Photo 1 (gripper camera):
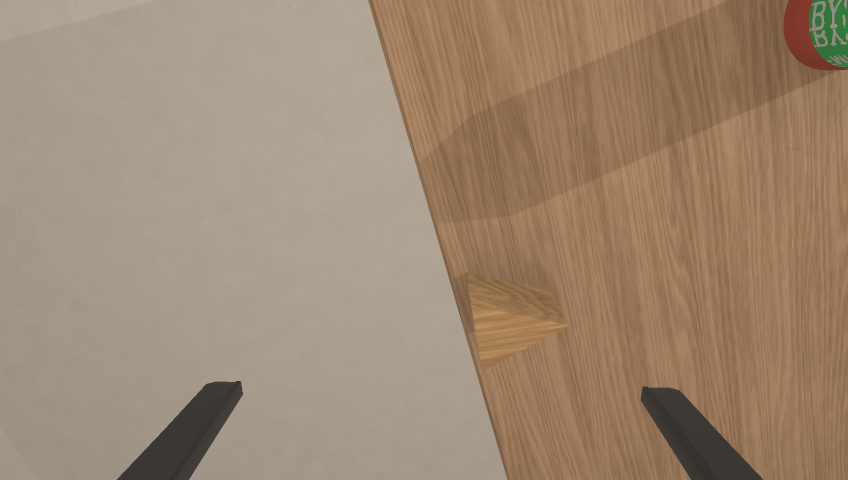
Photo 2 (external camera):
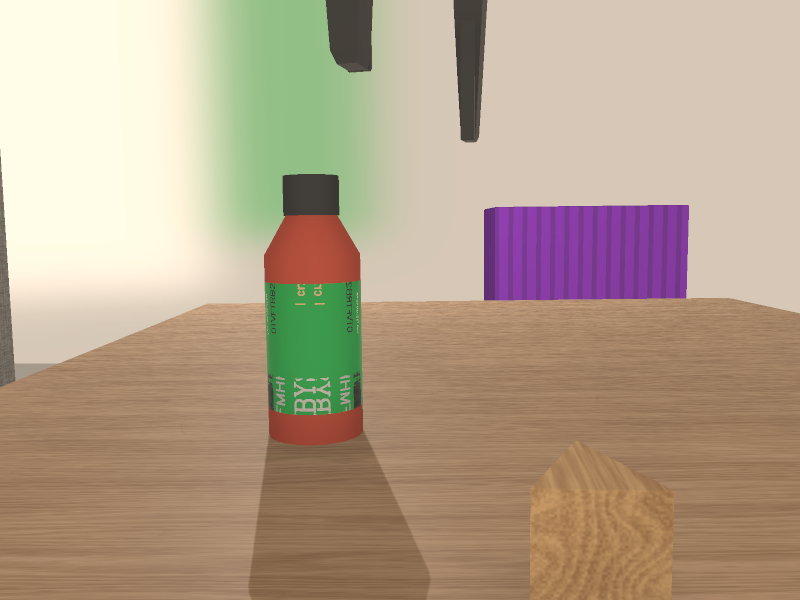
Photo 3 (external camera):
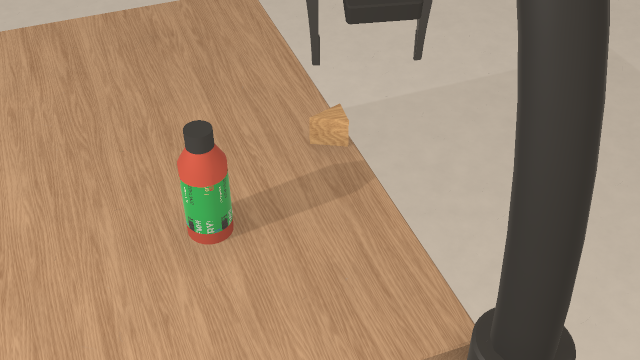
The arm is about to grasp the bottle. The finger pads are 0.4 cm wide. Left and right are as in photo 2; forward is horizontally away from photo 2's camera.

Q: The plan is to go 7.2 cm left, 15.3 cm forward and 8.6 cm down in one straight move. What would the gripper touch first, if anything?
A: The bottle
